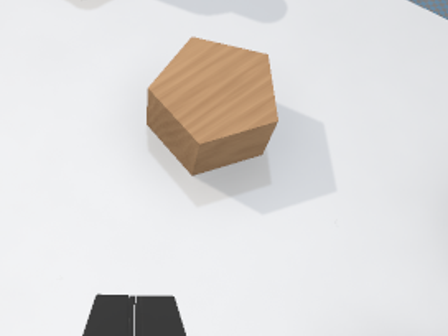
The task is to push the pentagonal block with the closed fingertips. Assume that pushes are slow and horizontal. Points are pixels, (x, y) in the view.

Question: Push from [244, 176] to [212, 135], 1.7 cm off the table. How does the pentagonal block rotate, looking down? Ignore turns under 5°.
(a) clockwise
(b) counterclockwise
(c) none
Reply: a
